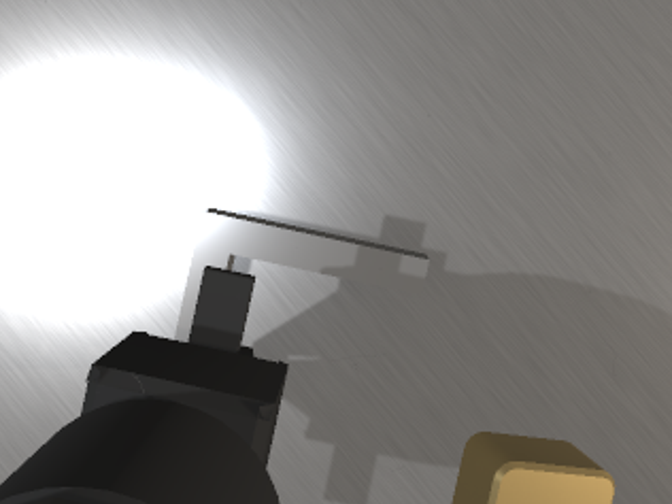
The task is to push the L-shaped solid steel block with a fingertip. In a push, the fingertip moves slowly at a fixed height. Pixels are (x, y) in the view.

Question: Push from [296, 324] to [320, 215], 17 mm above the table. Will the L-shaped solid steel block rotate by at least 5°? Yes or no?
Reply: Yes
